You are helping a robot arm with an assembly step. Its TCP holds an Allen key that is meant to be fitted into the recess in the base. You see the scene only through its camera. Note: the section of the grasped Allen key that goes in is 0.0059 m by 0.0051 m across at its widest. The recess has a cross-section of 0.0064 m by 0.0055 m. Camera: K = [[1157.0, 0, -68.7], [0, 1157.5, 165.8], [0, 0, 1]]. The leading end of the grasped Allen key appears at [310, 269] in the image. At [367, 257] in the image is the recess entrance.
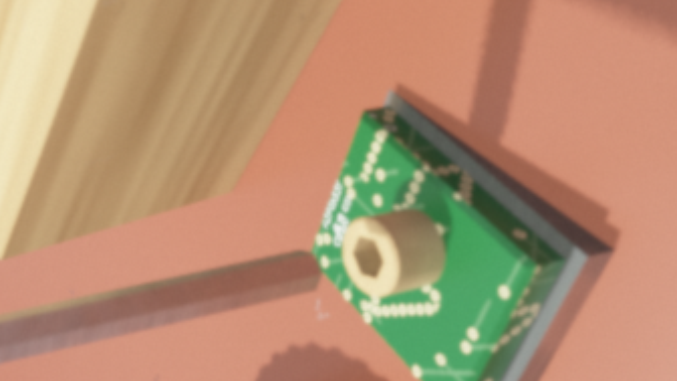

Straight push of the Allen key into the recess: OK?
Yes. It's lined up and straight, so push it straight in.
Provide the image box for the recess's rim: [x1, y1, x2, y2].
[352, 236, 383, 278]
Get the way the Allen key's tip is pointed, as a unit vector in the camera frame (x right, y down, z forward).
[0.93, -0.16, 0.32]
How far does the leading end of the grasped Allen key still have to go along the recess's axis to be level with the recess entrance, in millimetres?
9.5 mm
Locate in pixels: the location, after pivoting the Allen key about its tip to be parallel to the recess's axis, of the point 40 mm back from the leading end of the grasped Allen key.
[38, 329]
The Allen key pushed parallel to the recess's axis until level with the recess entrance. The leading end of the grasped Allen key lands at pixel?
[368, 256]
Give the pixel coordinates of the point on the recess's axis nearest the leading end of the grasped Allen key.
[310, 270]
